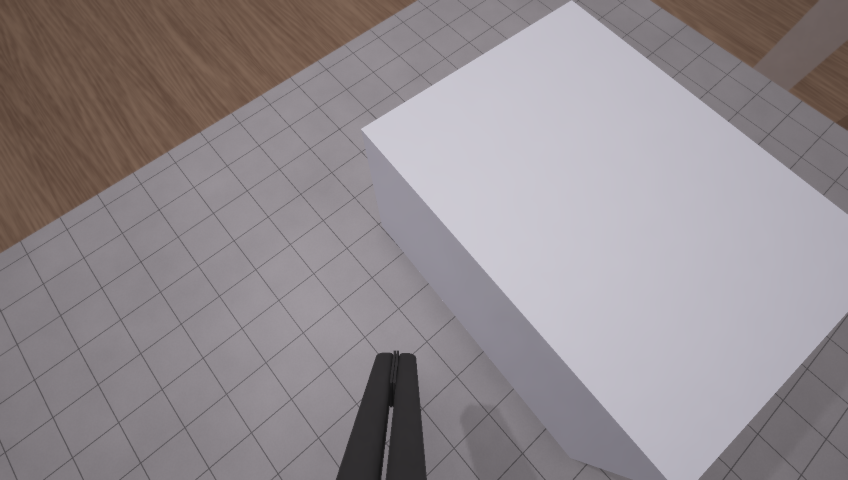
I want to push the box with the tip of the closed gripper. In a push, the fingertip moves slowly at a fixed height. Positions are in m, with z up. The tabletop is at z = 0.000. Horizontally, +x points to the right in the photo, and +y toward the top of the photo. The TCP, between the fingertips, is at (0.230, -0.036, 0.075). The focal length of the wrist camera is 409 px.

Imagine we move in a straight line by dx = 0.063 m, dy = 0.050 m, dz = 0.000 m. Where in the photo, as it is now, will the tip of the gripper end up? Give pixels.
(545, 242)

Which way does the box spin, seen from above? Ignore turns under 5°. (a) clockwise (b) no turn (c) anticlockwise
b

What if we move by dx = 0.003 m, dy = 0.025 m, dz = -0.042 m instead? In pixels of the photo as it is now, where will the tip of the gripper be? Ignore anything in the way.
(409, 319)

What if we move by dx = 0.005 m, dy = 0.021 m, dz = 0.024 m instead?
(408, 291)
